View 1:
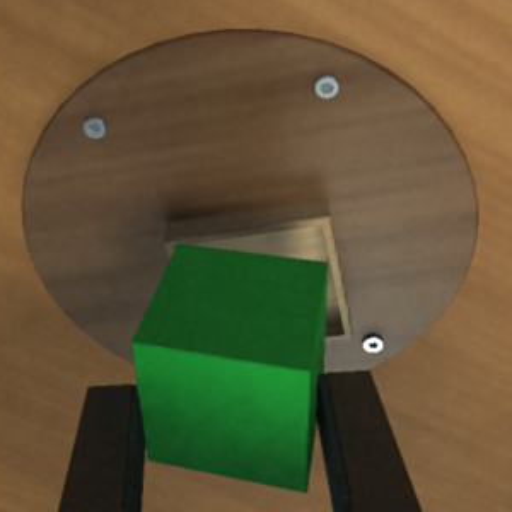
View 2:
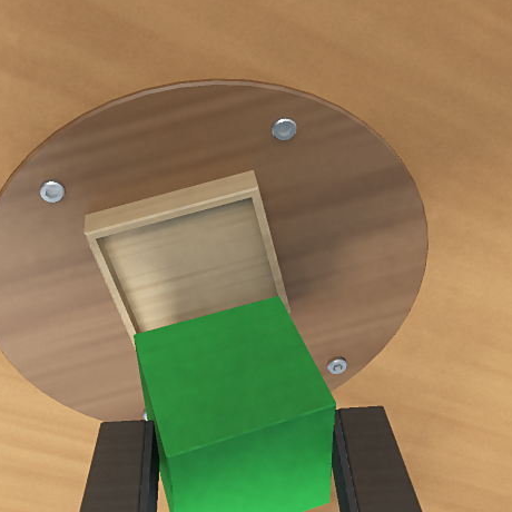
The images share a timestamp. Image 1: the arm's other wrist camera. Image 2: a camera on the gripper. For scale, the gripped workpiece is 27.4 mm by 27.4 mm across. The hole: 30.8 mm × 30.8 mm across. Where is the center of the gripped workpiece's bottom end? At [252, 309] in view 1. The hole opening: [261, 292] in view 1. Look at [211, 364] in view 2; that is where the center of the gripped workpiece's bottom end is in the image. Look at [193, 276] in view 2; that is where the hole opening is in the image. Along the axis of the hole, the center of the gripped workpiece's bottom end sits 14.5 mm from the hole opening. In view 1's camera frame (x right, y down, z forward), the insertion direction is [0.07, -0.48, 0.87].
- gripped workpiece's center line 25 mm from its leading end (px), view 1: [221, 420]
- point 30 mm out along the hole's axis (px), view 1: [261, 415]
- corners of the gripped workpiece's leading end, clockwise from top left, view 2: [132, 333], [278, 294], [278, 391], [148, 430]
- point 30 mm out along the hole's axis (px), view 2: [209, 398]
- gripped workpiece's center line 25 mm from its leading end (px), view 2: [255, 482]
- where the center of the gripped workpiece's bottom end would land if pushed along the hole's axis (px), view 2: [204, 310]
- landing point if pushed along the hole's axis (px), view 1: [253, 257]
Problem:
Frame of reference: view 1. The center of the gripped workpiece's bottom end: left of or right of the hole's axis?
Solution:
left
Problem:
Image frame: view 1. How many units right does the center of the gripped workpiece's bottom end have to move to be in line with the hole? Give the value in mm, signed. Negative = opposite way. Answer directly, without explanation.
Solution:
1.8
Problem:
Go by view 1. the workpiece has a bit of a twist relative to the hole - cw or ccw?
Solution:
cw
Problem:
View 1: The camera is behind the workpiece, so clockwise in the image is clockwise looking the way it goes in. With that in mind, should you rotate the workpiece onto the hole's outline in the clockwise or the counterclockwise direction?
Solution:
Rotate it in the counterclockwise direction.
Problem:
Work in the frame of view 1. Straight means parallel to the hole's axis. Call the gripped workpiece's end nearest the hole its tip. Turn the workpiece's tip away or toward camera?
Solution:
toward
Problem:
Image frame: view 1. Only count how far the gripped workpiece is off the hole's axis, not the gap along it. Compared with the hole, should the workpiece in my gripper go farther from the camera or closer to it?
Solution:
It should go farther from the camera.
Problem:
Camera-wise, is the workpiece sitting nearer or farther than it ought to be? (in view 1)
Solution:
nearer
